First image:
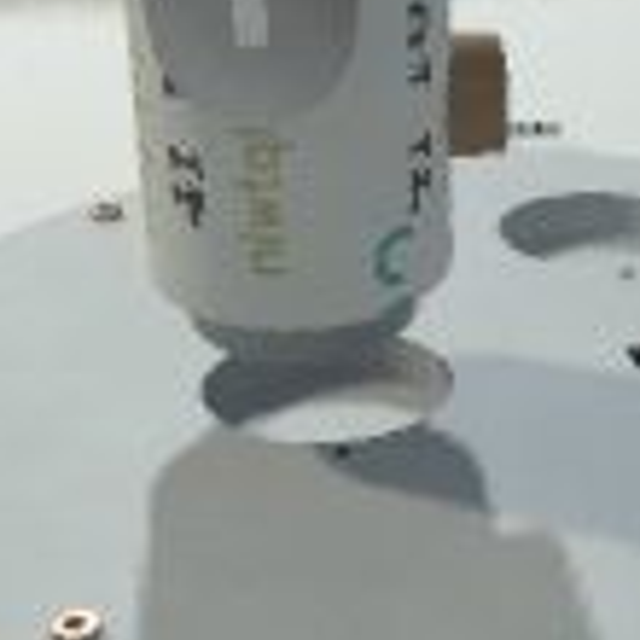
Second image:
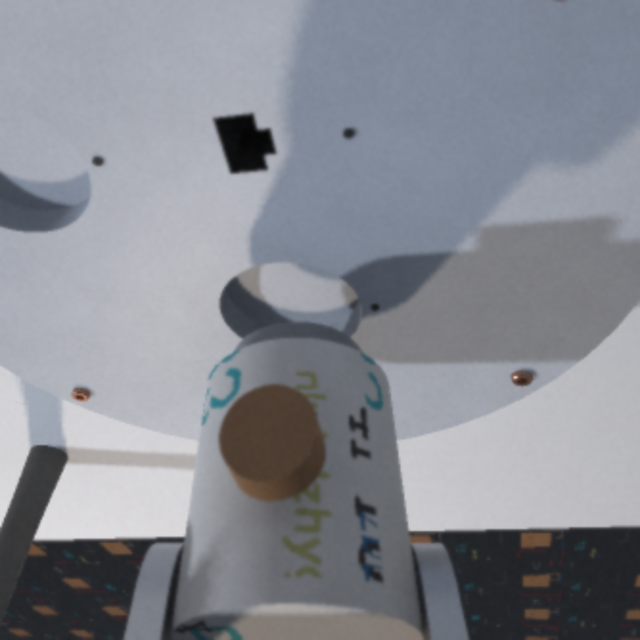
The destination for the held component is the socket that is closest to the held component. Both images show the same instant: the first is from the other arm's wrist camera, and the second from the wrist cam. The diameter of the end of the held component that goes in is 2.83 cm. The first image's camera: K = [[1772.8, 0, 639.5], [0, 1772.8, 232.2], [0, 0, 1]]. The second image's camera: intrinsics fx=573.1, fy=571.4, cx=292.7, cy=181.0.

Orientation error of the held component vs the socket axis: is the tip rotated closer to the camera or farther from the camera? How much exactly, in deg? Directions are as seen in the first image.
farther, 3.6 degrees

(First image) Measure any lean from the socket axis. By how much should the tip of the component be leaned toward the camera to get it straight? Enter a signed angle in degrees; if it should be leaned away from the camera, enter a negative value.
3.6°

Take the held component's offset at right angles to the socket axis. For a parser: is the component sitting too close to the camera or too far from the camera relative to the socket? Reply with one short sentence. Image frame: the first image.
It is too close to the camera.

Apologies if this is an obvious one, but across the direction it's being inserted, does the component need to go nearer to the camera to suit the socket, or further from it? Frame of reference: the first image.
further
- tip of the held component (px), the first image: (305, 309)
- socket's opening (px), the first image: (328, 382)
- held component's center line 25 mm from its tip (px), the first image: (295, 120)
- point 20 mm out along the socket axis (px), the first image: (322, 235)
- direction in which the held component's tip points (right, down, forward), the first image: [-0.04, 0.90, 0.43]
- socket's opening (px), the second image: (290, 311)
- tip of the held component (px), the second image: (297, 362)
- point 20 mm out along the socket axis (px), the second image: (282, 394)
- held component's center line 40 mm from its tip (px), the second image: (297, 590)
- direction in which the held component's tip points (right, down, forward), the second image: [0.01, -0.63, 0.78]
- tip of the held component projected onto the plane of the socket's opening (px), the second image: (301, 318)
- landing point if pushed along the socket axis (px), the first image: (308, 391)

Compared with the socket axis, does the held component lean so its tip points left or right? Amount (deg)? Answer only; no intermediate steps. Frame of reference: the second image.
left, 3.6 degrees

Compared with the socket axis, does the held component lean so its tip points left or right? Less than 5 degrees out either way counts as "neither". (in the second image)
neither

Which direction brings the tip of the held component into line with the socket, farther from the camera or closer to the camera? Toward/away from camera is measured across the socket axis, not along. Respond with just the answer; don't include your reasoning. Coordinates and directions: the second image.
closer
